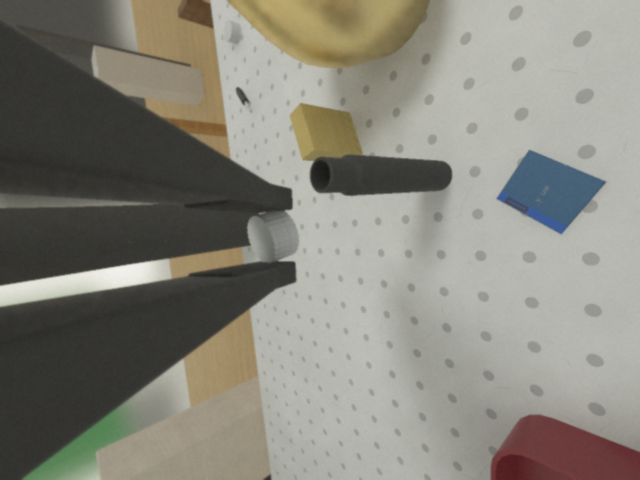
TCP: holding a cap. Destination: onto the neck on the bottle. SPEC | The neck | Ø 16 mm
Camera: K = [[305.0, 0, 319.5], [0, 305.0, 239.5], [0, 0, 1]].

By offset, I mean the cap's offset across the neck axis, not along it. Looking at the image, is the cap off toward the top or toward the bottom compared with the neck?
It's off toward the bottom of the image.

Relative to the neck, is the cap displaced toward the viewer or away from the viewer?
Away from the viewer

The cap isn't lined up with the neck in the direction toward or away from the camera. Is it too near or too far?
Too far

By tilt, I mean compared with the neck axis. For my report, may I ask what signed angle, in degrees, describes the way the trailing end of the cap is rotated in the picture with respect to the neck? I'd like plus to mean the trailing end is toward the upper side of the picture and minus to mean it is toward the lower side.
-9°
